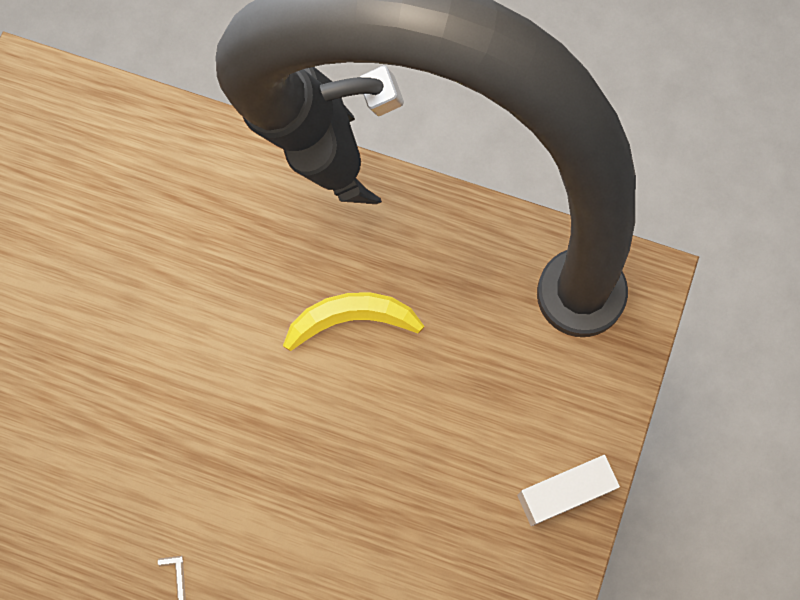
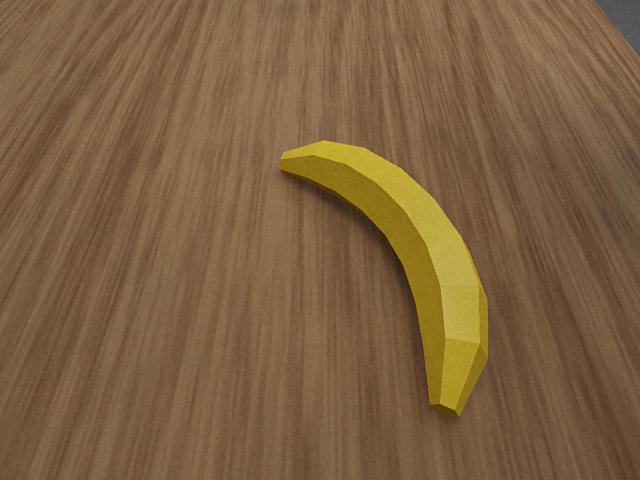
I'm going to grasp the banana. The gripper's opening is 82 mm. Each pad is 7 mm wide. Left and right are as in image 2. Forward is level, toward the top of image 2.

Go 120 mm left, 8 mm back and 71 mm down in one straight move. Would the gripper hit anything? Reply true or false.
false
